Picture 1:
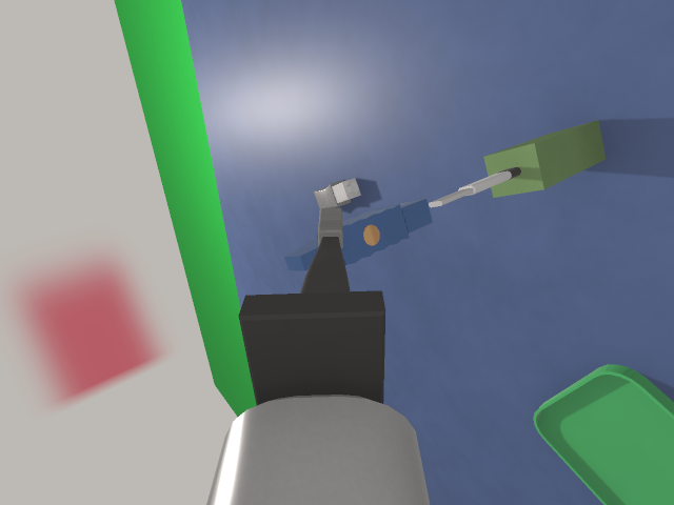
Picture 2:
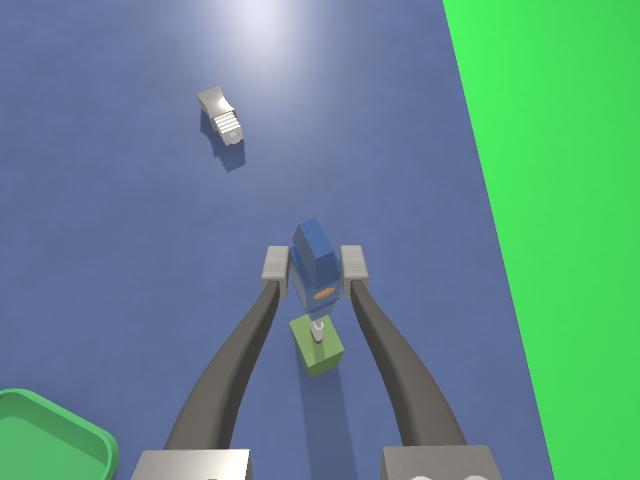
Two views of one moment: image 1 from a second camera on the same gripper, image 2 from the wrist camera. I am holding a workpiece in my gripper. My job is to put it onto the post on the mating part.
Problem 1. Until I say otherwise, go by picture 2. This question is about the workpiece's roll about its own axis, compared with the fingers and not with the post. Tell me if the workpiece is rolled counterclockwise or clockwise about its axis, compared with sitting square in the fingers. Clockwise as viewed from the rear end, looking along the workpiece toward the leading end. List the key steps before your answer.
Across its leading end, its midline runs from (303, 305) to (326, 295)
Square in the fingers, that would run from (302, 300) to (327, 300)
So it's rolled about 24° counterclockwise
Final answer: counterclockwise
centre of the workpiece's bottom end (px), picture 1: (416, 212)
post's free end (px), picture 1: (435, 204)
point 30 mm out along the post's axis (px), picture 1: (392, 222)
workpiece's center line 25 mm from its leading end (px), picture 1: (378, 228)
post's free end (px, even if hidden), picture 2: (317, 309)
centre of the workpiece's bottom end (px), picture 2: (315, 300)
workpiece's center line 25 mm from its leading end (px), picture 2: (315, 283)
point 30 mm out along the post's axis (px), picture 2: (317, 291)
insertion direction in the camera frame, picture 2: [-0.01, 0.42, 0.91]
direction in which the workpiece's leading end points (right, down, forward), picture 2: [-0.02, 0.42, 0.91]
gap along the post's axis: 12.8 mm
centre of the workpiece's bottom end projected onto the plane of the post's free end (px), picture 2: (315, 307)
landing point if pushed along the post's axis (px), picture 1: (433, 205)
